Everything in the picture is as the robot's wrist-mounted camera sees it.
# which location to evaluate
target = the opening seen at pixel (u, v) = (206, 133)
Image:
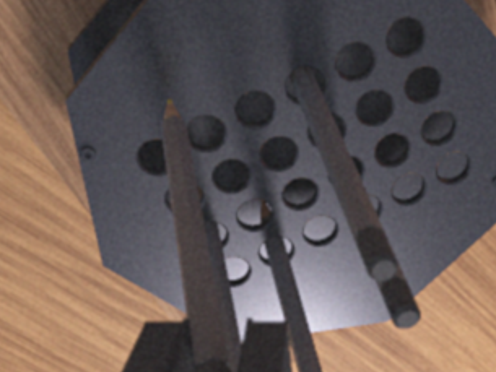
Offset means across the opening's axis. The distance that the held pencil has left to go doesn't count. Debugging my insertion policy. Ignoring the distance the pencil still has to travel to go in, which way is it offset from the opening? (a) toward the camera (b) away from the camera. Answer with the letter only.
a

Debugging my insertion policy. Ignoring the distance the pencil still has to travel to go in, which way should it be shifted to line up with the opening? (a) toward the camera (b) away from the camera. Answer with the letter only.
b

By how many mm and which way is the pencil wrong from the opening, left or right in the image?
9 mm left
